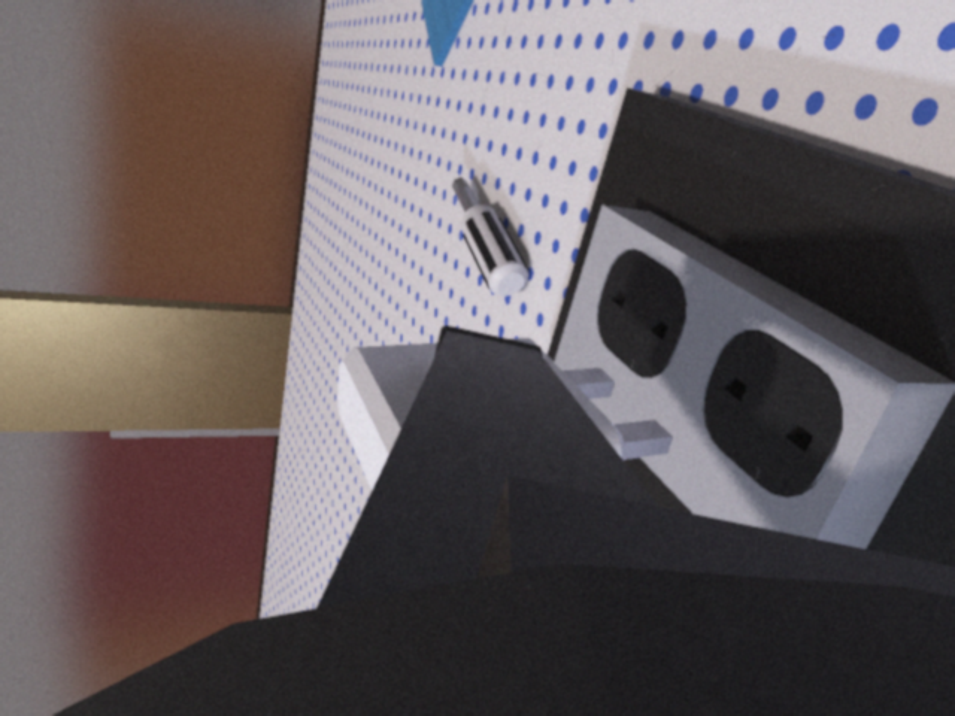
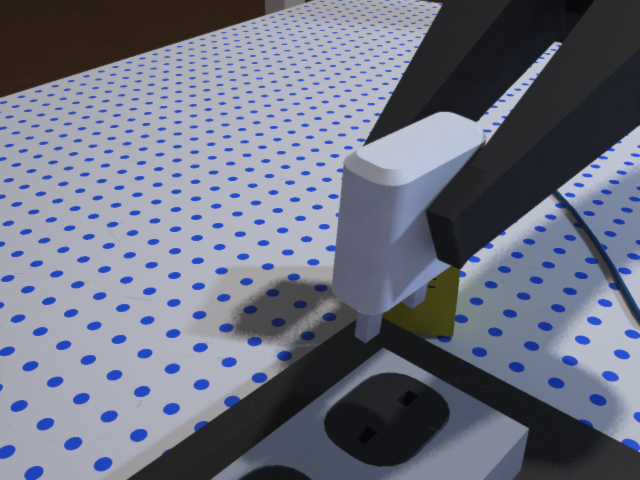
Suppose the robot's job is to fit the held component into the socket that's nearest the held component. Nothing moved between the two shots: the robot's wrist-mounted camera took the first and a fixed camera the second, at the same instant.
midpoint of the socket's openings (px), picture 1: x=765, y=410
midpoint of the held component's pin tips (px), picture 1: x=634, y=407
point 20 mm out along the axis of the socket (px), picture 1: x=699, y=410
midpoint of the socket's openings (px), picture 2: x=387, y=415
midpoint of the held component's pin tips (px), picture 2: x=390, y=318
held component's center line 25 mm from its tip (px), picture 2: x=402, y=249
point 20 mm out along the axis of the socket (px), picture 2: x=390, y=368
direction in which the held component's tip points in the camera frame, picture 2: [-0.07, 0.82, 0.56]
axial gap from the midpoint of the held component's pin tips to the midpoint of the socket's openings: 39 mm
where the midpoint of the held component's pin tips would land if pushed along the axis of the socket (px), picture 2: x=385, y=414
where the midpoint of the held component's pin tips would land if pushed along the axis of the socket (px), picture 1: x=767, y=407

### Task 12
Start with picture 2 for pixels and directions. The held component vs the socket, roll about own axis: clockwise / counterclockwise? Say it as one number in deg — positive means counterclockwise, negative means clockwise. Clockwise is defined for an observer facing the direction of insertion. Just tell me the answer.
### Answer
0

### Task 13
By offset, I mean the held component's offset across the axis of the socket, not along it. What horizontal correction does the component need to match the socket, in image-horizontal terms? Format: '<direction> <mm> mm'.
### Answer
right 1 mm

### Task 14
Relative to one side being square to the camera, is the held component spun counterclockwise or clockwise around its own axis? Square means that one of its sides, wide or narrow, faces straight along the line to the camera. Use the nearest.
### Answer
clockwise

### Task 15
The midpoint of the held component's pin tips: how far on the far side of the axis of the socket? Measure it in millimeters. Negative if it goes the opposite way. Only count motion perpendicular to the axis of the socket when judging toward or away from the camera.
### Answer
1

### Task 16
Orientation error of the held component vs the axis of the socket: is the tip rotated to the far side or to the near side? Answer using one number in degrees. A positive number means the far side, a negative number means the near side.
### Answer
3

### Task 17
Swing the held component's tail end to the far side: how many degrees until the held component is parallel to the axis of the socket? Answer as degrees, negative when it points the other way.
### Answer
3
